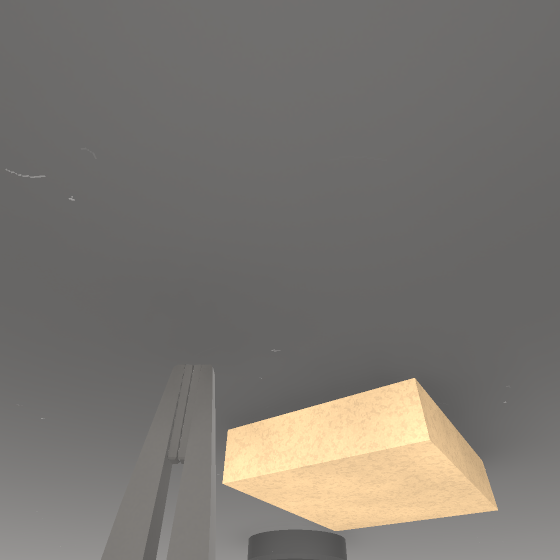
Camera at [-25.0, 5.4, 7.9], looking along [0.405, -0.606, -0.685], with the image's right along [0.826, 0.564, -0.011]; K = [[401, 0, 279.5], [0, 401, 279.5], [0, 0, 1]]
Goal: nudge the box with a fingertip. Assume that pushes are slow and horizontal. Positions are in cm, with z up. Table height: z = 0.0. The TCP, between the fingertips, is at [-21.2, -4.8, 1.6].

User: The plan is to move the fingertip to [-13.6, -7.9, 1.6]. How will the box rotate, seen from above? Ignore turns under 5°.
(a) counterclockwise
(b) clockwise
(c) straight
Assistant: c

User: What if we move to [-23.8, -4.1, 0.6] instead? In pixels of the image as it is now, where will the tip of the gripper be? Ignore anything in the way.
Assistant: [128, 297]

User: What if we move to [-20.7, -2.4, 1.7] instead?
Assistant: [252, 339]

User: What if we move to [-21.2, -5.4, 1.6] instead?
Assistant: [187, 375]

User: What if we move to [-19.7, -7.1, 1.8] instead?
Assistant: [205, 415]
